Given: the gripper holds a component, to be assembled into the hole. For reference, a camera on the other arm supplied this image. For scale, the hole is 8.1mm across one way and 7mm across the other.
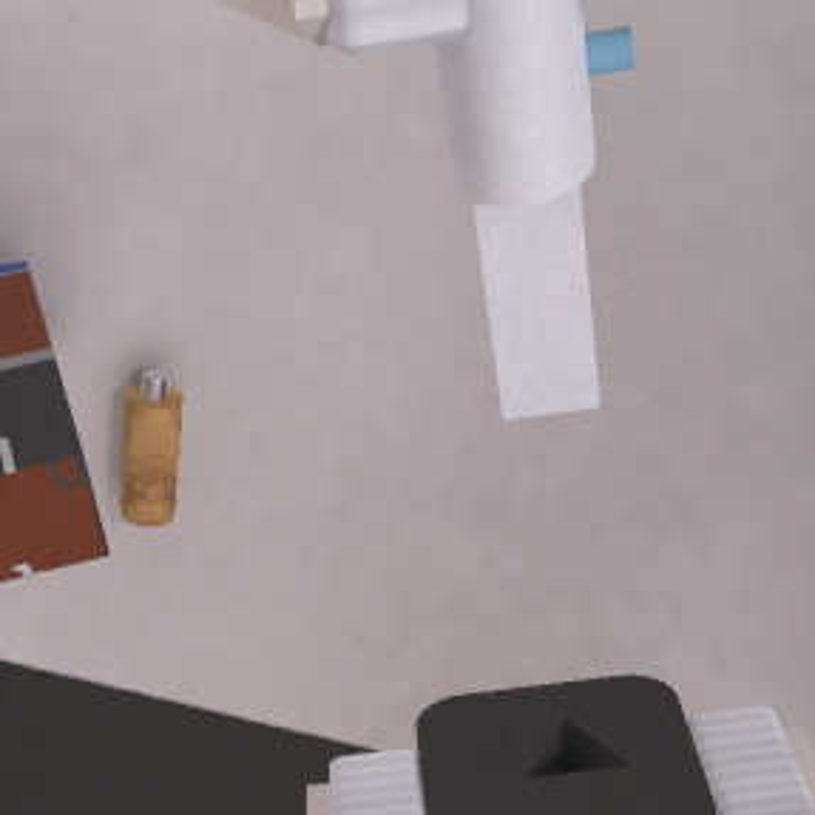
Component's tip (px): [550, 401]
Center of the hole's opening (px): [574, 753]
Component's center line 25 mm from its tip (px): [506, 21]
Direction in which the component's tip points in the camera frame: [0.16, 0.75, 0.65]
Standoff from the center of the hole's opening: 27.9 mm
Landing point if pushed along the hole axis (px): [568, 733]
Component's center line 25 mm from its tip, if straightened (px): [529, 10]
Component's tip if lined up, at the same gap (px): [556, 418]
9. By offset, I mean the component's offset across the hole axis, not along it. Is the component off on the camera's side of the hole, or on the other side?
the other side
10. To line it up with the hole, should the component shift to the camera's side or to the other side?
the camera's side
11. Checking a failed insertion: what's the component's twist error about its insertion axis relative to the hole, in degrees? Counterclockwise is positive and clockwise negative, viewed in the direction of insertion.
-5.2°
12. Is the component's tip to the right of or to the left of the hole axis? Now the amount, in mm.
Left, 0.4 mm
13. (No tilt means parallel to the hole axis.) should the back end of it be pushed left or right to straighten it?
right
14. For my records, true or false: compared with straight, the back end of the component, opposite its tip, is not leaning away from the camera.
True
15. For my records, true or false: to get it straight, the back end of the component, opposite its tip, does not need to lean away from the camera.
False
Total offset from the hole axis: 2.8 mm
